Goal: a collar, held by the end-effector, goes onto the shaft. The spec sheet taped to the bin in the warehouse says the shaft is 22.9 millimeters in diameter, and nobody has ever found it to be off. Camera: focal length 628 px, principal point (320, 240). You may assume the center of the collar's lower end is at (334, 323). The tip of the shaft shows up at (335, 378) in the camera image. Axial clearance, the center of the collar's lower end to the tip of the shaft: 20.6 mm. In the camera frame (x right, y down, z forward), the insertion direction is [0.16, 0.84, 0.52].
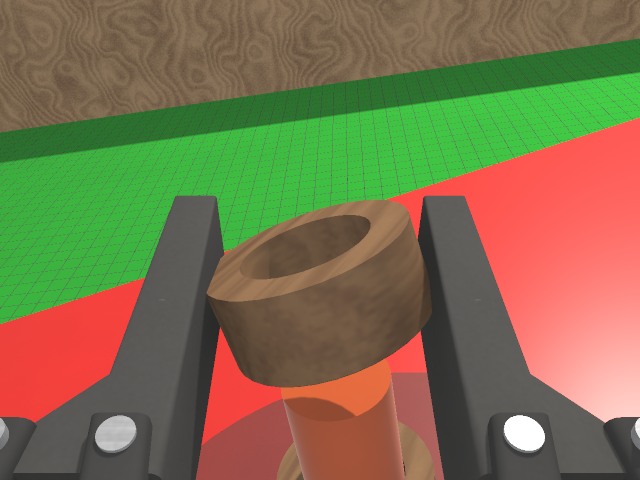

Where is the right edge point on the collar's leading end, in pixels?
(432, 289)

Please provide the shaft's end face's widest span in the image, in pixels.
111 px

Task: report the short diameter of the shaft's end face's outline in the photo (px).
78 px

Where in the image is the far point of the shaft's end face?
(328, 342)

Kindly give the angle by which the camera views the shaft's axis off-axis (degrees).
46 degrees

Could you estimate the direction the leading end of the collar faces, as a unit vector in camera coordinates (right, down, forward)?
[0.33, 0.89, 0.32]

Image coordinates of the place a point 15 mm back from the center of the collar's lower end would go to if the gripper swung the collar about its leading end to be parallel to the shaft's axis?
(321, 253)

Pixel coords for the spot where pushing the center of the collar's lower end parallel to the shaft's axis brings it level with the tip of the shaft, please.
(349, 406)

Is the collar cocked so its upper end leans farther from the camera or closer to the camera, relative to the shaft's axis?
farther

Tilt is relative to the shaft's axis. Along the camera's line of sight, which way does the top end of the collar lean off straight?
Away from the camera

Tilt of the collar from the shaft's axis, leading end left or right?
right

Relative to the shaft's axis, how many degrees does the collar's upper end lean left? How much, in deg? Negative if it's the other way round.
9

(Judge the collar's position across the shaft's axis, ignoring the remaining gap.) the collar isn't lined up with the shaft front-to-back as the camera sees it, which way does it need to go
back, away from the camera

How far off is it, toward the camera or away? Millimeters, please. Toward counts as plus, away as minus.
+8 mm

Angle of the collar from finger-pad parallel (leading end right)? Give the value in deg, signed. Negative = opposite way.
19
